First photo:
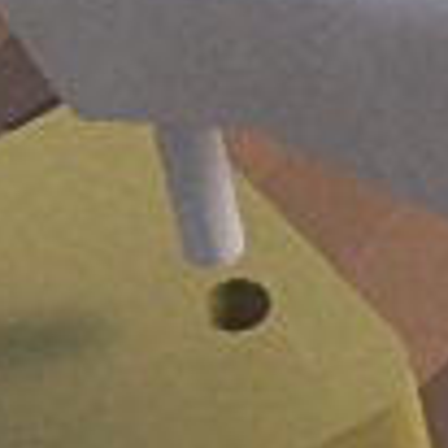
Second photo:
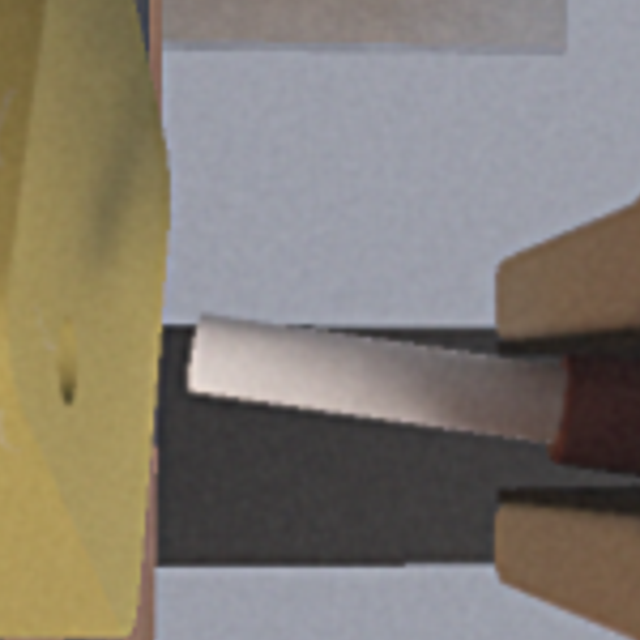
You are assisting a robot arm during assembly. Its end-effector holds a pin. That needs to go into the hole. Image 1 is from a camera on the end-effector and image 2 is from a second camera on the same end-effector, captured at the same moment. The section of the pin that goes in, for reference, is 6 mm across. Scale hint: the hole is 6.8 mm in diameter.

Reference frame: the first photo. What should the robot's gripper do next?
Tilt the pin's tail end 3° left and 8° towards the camera, pivoting on its tip. Move the pin 1 mm right and 1 mm away from the camera. Then slide it straight in.
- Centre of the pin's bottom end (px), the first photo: (212, 247)
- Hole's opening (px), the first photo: (236, 305)
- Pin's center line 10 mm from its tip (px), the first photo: (193, 165)
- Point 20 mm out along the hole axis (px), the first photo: (193, 168)
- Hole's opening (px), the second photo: (68, 361)
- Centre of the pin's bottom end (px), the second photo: (196, 351)
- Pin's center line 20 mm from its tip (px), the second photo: (456, 390)
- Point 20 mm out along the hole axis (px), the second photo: (334, 362)
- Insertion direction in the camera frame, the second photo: [-1.00, 0.00, -0.07]
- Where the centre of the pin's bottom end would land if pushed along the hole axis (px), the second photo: (67, 351)
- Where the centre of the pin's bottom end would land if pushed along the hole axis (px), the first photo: (232, 310)
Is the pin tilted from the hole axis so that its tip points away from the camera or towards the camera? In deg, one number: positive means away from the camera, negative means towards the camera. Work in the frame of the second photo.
-3
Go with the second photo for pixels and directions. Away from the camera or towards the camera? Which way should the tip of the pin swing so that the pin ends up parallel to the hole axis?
Away
